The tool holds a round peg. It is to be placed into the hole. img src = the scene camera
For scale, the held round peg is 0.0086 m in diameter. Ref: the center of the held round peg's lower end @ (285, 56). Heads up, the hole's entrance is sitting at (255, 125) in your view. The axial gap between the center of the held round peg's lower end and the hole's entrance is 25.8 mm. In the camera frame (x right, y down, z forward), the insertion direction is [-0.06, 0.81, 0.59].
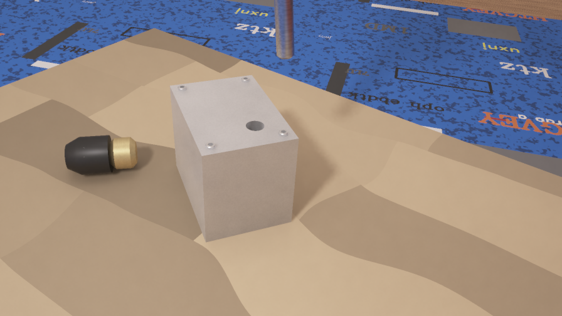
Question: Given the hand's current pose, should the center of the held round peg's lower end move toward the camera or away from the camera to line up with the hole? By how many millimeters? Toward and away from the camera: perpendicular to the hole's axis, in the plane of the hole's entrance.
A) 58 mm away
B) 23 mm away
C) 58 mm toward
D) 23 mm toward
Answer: D

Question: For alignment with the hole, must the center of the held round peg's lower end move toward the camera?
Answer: Yes

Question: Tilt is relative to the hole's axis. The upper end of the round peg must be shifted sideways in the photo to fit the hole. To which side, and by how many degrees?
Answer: Right, 5°

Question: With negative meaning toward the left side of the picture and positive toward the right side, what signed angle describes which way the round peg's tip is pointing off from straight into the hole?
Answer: +5°

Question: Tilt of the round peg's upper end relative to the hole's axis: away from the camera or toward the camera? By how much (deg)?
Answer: 0°
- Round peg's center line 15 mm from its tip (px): (284, 26)
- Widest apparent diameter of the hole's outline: 19 px
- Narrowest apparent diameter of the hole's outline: 10 px
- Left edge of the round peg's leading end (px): (279, 56)
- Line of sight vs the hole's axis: 57°
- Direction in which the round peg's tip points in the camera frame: [0.04, 0.81, 0.59]
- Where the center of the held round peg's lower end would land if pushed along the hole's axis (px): (282, 103)
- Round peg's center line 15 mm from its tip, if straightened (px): (287, 26)
